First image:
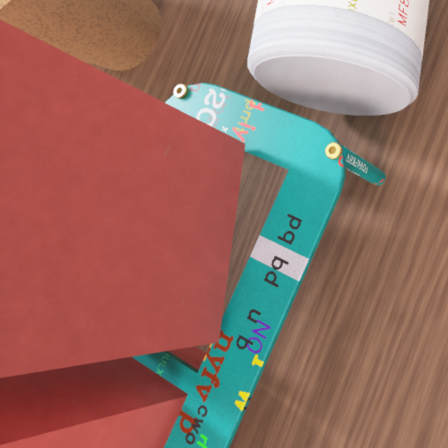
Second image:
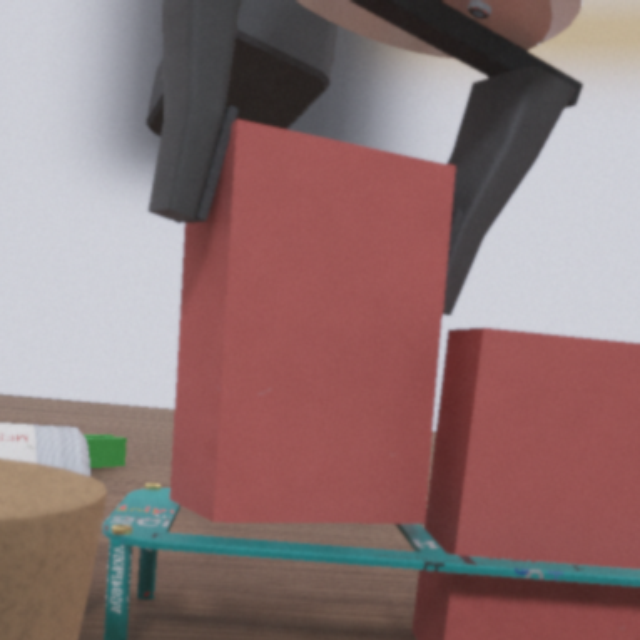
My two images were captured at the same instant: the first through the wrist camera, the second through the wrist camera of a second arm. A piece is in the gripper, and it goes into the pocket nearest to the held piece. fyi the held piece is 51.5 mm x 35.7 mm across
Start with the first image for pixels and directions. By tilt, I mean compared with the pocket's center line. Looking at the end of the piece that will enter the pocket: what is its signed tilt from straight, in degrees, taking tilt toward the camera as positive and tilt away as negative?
-4°
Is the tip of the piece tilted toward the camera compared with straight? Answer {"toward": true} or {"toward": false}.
{"toward": false}
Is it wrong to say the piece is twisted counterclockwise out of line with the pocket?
No
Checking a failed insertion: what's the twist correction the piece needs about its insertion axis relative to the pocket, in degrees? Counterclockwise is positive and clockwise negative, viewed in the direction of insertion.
-20°
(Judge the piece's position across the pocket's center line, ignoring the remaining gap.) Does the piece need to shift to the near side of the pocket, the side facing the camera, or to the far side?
near
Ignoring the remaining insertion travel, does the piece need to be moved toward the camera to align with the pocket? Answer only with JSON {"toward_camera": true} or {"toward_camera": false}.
{"toward_camera": true}
